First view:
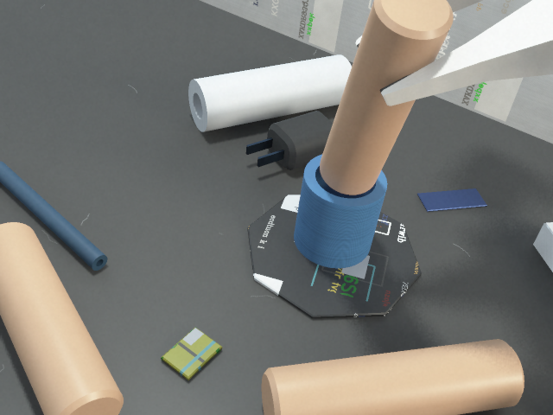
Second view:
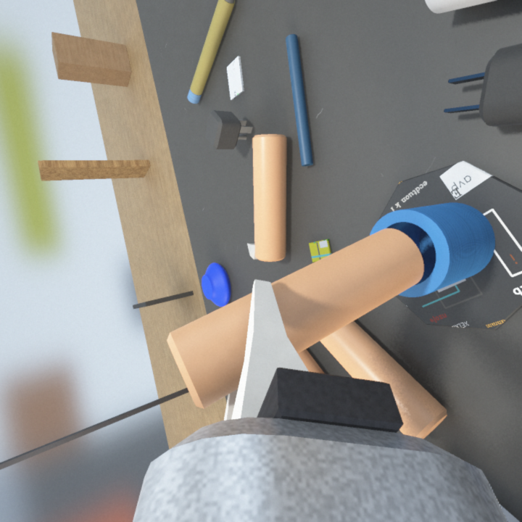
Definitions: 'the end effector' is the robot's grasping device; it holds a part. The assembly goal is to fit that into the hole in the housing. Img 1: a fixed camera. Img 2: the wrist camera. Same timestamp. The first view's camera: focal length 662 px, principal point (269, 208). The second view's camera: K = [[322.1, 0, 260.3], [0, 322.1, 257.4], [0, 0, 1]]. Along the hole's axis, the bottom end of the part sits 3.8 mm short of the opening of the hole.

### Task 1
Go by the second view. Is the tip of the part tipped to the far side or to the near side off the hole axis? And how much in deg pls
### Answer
14° to the near side

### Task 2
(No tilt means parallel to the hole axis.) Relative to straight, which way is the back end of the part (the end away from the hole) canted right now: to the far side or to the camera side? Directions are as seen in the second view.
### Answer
Far side

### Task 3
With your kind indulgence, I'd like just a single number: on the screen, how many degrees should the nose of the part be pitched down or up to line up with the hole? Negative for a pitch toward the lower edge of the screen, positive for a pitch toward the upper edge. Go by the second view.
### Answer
-10°
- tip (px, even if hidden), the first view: (347, 171)
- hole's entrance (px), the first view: (345, 177)
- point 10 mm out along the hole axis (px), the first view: (349, 162)
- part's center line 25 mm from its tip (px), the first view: (359, 141)
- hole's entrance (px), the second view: (403, 254)
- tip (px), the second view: (399, 255)
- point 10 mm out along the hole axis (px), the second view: (390, 257)
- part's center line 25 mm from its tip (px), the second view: (358, 277)
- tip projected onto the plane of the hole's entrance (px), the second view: (404, 254)
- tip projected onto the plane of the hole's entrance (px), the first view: (346, 177)
